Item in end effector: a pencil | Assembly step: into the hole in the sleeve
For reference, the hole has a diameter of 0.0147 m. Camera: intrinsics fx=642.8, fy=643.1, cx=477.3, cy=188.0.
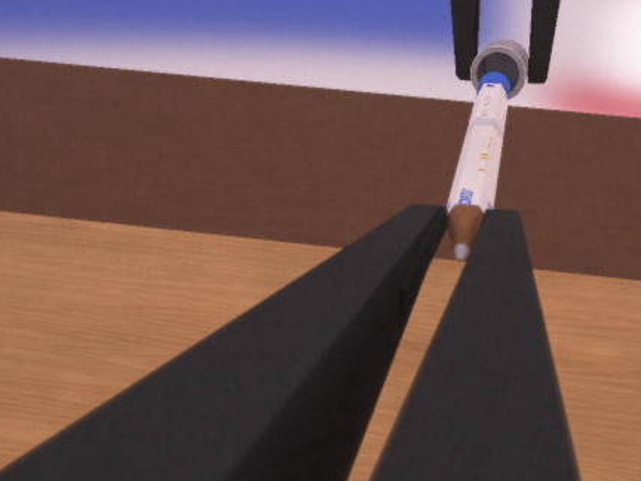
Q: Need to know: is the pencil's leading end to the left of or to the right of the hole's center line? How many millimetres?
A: 0.0 mm

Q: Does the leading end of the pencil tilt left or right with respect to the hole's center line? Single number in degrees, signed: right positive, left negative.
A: -1

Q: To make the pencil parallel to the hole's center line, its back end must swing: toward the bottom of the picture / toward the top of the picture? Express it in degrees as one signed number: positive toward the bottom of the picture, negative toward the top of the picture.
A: -12

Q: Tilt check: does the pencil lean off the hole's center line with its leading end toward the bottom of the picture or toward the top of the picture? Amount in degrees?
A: Up, 12 deg

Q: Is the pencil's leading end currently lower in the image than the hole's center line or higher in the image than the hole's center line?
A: Lower

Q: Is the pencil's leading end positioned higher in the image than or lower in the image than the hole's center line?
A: Lower
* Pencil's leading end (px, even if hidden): (494, 86)
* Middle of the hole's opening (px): (497, 74)
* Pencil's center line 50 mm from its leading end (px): (480, 153)
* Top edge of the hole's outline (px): (498, 52)
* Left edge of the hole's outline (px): (476, 73)
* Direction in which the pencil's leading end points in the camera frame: [0.09, -0.48, 0.87]
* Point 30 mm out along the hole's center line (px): (488, 86)
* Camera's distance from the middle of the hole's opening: 22.2 cm
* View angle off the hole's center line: 9 deg
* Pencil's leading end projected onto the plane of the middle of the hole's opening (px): (497, 81)
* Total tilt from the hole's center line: 12 deg
